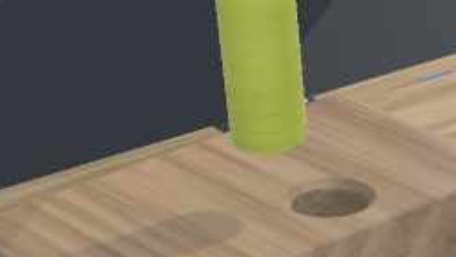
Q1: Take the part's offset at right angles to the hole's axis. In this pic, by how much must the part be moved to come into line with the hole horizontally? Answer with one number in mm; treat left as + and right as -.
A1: -11.3 mm
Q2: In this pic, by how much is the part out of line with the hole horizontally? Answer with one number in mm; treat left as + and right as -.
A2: +11.3 mm
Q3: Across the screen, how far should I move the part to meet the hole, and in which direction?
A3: 11.3 mm to the right
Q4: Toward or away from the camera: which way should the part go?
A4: Away from the camera
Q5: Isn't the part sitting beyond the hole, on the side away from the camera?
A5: No
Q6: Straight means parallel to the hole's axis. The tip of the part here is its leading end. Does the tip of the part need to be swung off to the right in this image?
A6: No.
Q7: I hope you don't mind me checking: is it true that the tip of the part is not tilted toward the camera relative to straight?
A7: Yes
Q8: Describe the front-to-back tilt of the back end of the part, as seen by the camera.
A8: Leaning toward the camera
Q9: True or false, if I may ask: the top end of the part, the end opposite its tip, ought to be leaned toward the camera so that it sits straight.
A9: False
